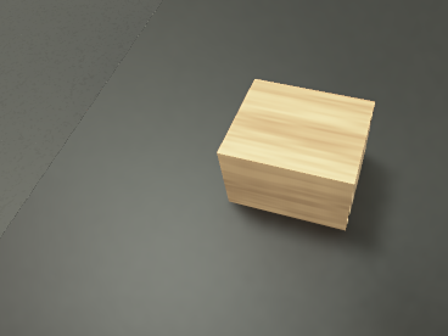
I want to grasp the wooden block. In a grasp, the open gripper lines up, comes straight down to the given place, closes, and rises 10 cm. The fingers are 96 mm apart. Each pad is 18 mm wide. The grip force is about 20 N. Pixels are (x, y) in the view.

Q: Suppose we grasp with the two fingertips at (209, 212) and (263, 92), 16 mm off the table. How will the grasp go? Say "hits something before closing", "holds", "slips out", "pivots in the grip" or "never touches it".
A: holds
